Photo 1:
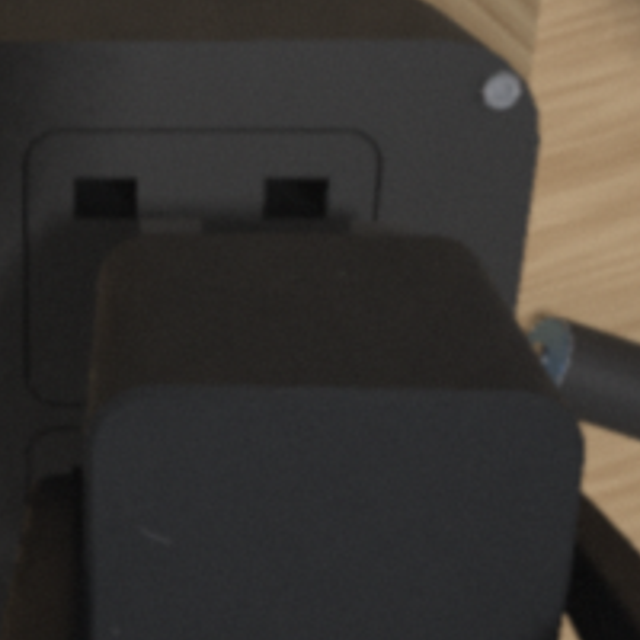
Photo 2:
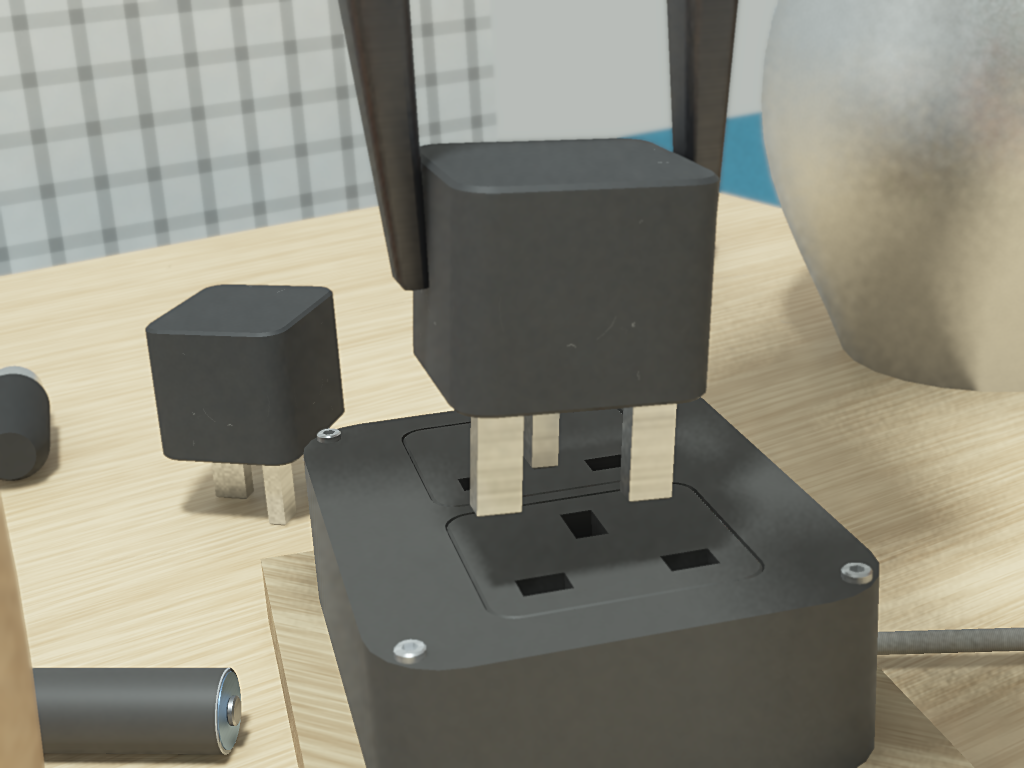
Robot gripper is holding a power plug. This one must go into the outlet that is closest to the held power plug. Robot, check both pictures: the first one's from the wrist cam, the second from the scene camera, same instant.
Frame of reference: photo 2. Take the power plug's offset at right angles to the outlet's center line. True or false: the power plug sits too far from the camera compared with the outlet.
False

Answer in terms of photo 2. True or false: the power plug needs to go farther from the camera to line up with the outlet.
True

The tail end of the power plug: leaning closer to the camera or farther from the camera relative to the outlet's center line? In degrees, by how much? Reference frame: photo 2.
Farther, 1.1°

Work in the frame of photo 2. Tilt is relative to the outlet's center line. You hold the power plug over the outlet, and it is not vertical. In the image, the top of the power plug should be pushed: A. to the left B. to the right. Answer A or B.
A

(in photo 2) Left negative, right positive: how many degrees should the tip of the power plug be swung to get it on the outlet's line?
4.1°

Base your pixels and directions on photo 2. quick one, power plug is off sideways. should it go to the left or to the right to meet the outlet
to the right

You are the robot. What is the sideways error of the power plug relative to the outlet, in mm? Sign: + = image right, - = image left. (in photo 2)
-6.4 mm

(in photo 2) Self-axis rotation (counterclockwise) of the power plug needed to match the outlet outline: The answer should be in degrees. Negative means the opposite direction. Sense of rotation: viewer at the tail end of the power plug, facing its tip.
-1.4
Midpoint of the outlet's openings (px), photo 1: [197, 273]
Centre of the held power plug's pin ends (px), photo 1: [270, 315]
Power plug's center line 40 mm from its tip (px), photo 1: [313, 532]
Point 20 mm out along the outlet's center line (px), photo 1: [218, 351]
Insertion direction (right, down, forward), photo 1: [0.01, -0.35, 0.94]
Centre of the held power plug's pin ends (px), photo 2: [551, 478]
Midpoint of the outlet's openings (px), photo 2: [598, 544]
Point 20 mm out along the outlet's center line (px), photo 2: [593, 420]
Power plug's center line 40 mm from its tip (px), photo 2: [559, 209]
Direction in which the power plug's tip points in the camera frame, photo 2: [-0.02, 0.95, 0.32]
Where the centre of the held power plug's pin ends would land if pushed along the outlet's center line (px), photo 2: [555, 551]
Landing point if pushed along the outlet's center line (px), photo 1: [254, 271]

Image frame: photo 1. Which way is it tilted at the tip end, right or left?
right

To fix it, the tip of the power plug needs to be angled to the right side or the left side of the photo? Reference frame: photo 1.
It needs to be angled to the left side.
